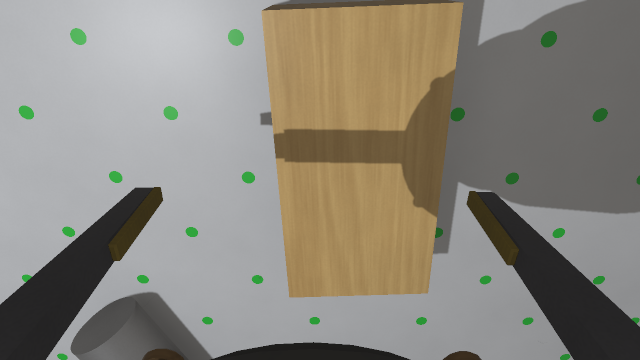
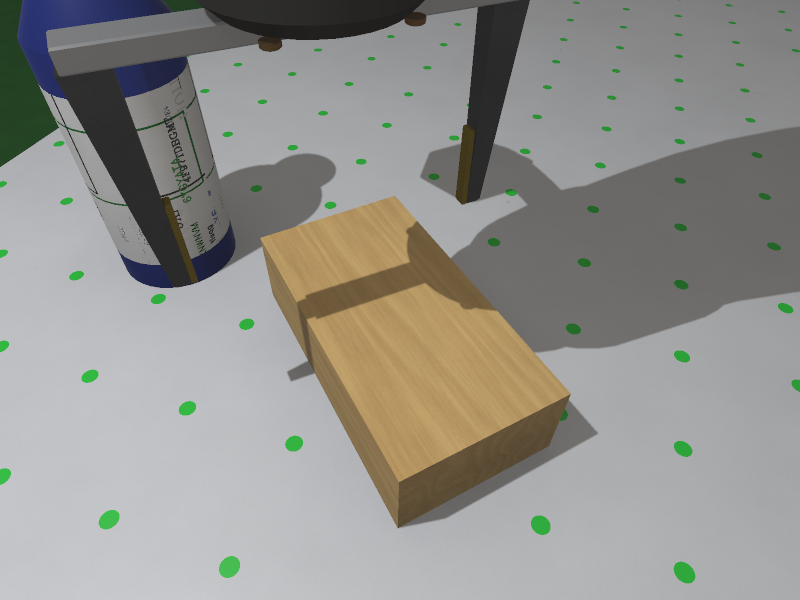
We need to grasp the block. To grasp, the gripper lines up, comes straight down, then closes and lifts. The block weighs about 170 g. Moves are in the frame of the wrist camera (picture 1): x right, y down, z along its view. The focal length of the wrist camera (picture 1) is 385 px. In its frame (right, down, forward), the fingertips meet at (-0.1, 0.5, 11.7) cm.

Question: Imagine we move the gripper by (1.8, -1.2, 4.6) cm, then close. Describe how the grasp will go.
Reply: It's held firmly, and lifts cleanly.
